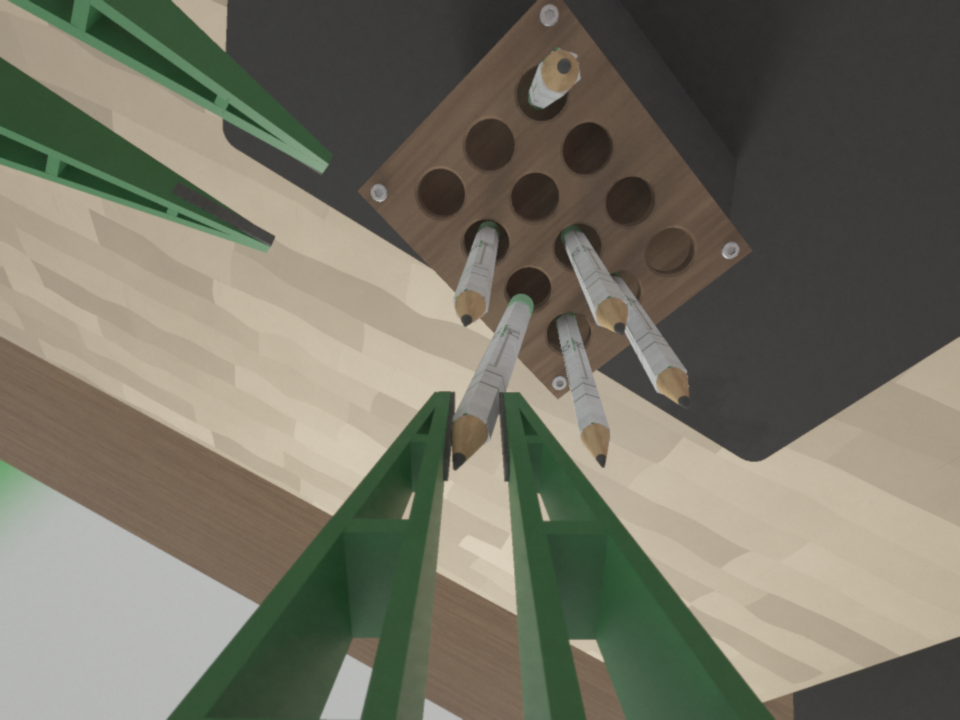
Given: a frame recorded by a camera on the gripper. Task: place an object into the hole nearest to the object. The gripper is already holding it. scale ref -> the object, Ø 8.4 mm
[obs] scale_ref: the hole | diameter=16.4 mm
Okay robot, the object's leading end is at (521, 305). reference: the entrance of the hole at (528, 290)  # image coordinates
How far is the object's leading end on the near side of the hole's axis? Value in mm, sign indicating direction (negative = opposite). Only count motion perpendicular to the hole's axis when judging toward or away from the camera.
-3
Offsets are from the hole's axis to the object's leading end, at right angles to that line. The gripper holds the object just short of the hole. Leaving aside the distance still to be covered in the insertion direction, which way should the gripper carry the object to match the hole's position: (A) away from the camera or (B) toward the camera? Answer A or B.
B
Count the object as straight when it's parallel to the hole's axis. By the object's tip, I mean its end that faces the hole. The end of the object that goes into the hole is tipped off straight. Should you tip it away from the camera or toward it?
toward
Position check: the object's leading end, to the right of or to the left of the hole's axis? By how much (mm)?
3 mm left
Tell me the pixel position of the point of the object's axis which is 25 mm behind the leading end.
(513, 325)
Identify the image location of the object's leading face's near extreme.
(521, 296)
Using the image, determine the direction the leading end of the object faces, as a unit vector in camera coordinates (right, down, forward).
[0.17, -0.34, 0.92]
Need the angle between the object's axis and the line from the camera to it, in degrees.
16
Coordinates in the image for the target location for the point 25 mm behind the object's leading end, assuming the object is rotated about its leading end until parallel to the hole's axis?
(522, 328)
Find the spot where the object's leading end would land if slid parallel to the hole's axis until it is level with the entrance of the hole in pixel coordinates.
(521, 299)
